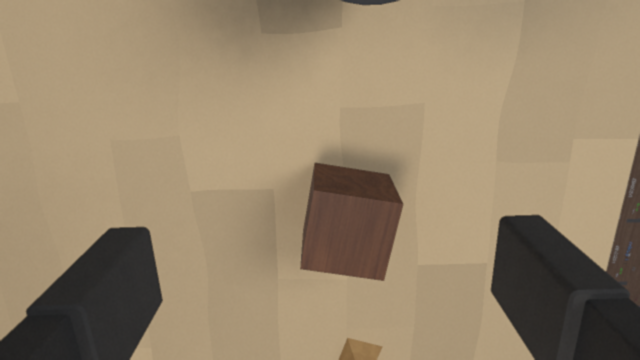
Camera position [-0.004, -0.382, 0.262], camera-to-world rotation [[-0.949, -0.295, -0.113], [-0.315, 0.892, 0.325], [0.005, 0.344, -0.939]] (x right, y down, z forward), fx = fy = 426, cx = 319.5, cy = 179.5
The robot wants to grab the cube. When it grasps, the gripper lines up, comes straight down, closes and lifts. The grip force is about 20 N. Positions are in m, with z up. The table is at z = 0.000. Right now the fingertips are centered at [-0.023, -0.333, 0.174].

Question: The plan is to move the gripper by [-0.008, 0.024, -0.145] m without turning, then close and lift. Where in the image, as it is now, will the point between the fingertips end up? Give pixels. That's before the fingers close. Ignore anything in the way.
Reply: [320, 167]

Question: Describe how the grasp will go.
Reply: A finger catches its edge, and pushes it aside.
